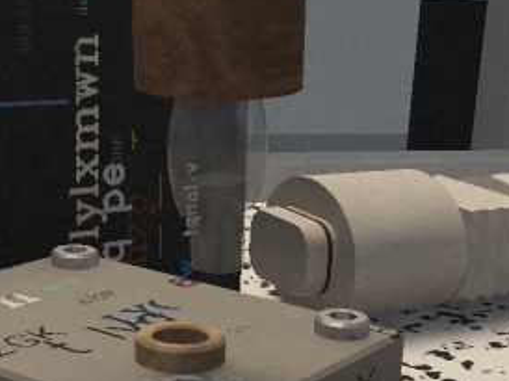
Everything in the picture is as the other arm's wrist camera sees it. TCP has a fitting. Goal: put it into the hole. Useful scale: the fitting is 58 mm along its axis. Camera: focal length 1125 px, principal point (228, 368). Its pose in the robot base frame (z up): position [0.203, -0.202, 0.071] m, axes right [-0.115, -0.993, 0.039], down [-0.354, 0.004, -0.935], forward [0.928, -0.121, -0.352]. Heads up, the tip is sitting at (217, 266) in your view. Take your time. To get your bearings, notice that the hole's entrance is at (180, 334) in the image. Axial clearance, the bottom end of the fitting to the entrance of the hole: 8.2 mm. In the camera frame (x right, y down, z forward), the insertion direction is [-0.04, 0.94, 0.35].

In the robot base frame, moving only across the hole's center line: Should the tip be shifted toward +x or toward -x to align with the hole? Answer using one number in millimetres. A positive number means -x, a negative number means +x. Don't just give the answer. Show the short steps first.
Move to the right ≈ -3.7 mm, along [-0.10, -1.00, 0.00]
Move further from the camera ≈ 1.7 mm, along [1.00, -0.10, 0.00]
x: -3.7 × -0.1 + 1.7 × 1.0 = 2.1 mm
=> -2.1
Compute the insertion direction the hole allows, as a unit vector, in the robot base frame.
[0.00, 0.00, -1.00]
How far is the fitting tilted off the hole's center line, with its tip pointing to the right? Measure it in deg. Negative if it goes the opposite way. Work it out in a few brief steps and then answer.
Tip at (217, 266)
20 mm back along its center line: (218, 68)
If it were straight, that would be at (225, 67)
The difference has a component of 6.3 px to the left
At about 10.3 px/mm, that's 6.3 / 10.3 = 0.6 mm
Its rear end leans asin(0.6 / 20) = 2° that way, so its tip points to the right
=> 2
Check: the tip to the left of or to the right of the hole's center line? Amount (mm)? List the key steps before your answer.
Tip at (217, 266), hole at (180, 334)
Gap along the axis ≈ 8.2 mm
Pushed straight in, it lands at (214, 340)
Its miss has a component of 34.5 px to the right
Scale that way ≈ 9.36 px/mm
Offset = 34.5 / 9.36 = 3.7 mm
=> right, 3.7 mm
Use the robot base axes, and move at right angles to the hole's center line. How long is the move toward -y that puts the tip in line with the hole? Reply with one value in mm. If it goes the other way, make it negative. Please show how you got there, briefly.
Move to the right ≈ -3.7 mm, along [-0.10, -1.00, 0.00]
Move further from the camera ≈ 1.7 mm, along [1.00, -0.10, 0.00]
y: -3.7 × -1.0 + 1.7 × -0.1 = 3.5 mm
=> -3.5
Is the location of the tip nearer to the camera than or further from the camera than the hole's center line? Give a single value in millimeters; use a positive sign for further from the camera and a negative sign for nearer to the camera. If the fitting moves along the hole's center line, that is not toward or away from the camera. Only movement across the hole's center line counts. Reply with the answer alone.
-1.7
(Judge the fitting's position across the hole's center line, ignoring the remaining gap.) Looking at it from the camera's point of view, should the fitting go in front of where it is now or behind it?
behind
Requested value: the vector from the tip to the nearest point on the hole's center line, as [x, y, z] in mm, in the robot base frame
[2.0, 3.5, 0.0]
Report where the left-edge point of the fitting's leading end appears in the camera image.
(190, 265)
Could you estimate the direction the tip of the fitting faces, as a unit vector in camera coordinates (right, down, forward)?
[-0.01, 0.92, 0.39]
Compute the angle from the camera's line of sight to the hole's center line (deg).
71 degrees
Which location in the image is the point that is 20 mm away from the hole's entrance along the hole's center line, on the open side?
(185, 147)
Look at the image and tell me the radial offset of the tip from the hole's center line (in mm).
4.1 mm
